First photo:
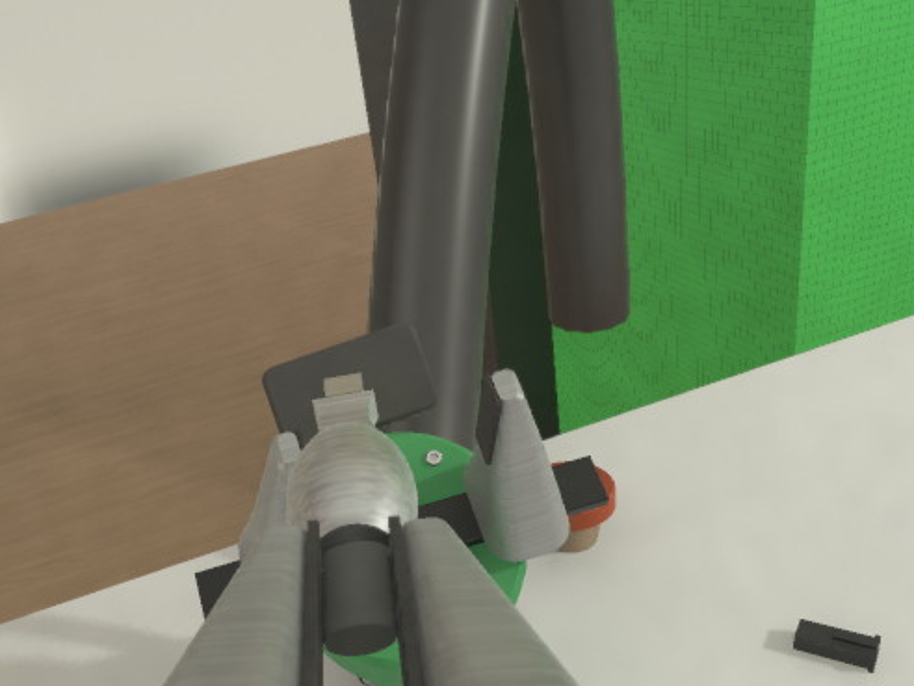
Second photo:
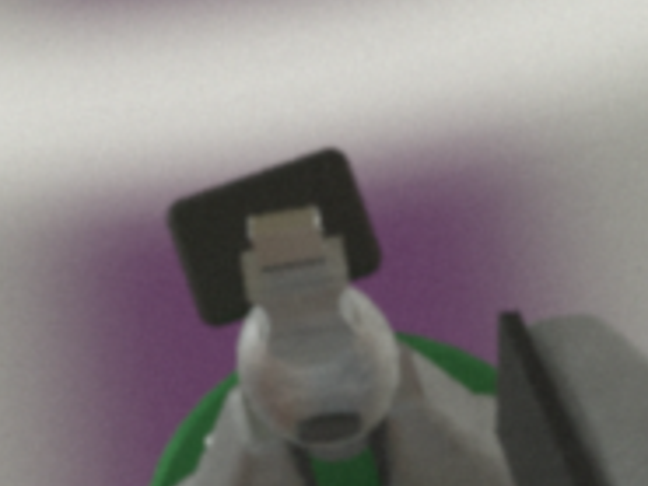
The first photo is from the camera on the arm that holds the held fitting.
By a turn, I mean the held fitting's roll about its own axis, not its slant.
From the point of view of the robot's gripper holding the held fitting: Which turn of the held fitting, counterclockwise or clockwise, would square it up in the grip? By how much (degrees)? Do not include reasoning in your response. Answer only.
7° clockwise
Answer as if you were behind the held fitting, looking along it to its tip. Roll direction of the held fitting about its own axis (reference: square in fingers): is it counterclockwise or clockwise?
Counterclockwise
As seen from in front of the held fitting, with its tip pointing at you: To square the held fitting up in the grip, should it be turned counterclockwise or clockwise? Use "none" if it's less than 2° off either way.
Counterclockwise
